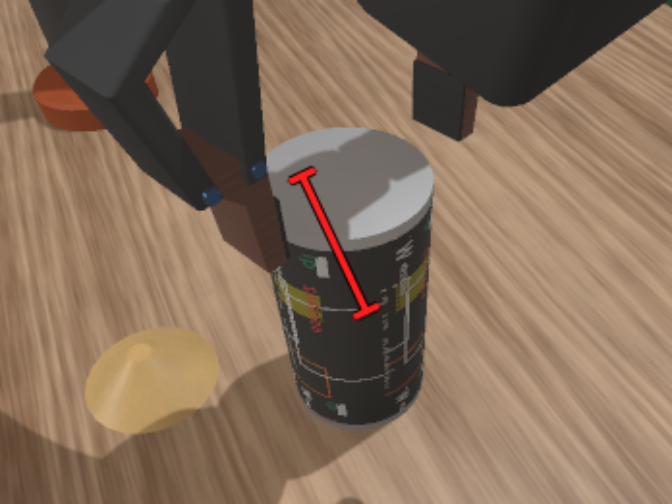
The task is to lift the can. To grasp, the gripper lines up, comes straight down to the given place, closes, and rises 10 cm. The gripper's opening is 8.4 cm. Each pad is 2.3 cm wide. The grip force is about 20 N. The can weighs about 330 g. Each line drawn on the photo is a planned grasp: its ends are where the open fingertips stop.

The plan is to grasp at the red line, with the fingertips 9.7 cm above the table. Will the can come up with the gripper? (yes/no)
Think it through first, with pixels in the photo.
Open fingertips: [302, 175] and [366, 311]
Way in: clear.
The fingers overlap it by 2.5 cm from their tips.
Width at the pads: 6.5 cm
Once gripped, the pads press on it head-on.
Weight: about 330 g
Center of mass: [352, 295], 0.7 cm horizontally from the middle of where it's gripped
The pads can hold that.
Answer: yes
